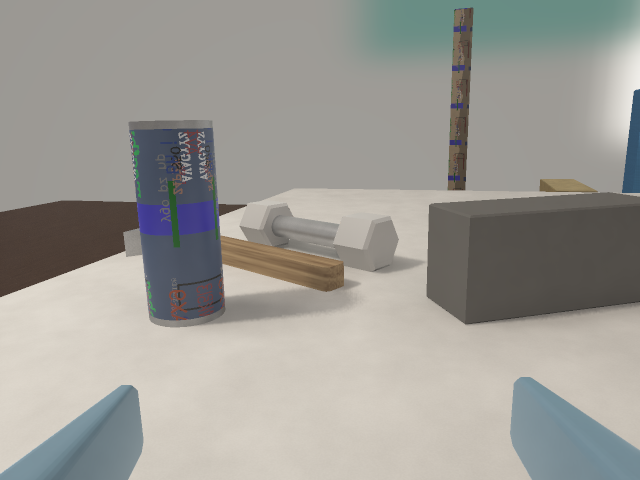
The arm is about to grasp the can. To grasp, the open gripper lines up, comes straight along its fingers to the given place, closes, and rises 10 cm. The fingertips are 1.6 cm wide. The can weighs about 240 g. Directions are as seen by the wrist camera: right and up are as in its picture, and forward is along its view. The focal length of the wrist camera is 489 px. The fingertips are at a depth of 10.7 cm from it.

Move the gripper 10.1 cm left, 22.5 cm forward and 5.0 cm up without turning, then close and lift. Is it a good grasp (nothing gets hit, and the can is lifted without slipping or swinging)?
Yes

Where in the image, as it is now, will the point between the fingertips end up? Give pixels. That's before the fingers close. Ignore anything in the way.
(173, 222)

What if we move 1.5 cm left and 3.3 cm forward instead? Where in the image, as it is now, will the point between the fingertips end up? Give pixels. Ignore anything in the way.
(272, 372)

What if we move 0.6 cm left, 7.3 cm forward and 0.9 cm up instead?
(306, 317)

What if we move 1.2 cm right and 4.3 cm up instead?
(379, 215)

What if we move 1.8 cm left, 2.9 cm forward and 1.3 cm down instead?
(260, 422)

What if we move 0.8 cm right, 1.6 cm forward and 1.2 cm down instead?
(356, 438)

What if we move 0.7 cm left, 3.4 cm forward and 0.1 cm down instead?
(298, 374)
